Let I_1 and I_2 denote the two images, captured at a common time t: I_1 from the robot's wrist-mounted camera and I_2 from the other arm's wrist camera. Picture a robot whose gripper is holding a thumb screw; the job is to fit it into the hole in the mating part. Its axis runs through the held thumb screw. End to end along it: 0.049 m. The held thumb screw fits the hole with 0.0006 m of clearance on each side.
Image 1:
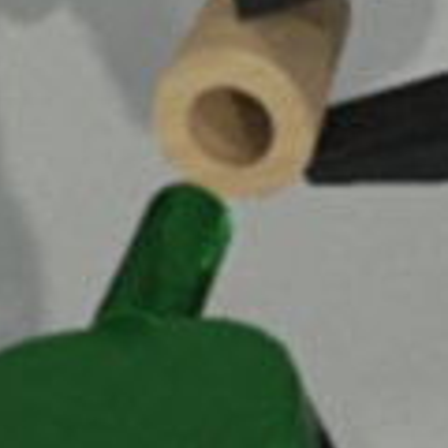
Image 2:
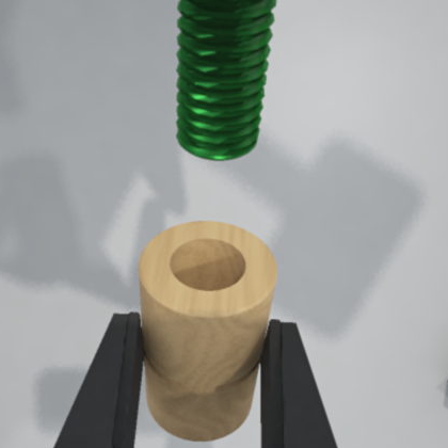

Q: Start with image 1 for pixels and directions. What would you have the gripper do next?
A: It's lined up and straight, so guide it straight in.
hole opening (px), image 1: (230, 126)
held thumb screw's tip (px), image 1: (190, 219)
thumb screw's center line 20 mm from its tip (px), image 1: (141, 335)
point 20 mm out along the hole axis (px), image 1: (191, 218)
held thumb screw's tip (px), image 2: (217, 139)
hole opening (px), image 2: (207, 263)
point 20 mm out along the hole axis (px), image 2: (215, 142)
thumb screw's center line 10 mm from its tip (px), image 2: (223, 55)
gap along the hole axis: 20.4 mm
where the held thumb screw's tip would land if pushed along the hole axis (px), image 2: (208, 263)
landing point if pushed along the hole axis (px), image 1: (229, 125)
